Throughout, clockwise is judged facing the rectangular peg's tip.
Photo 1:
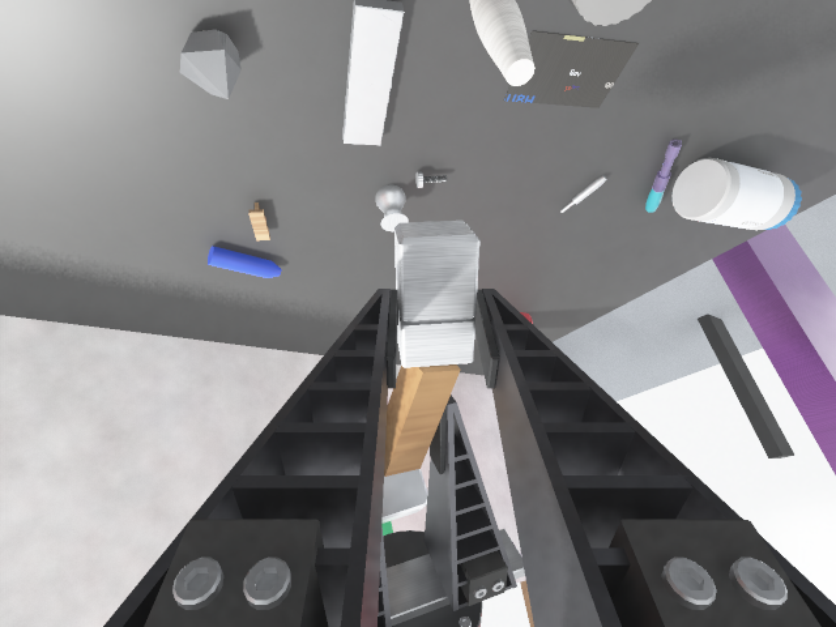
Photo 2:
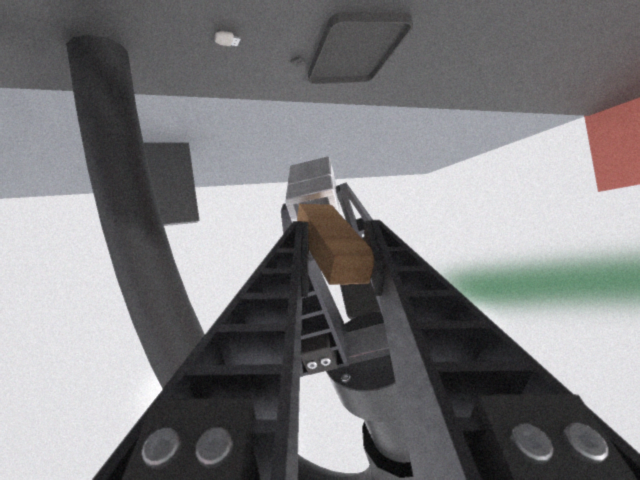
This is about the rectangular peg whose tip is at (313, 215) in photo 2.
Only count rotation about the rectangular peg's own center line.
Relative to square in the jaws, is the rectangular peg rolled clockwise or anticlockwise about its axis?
anticlockwise

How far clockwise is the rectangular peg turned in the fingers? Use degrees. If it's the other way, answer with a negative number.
-10
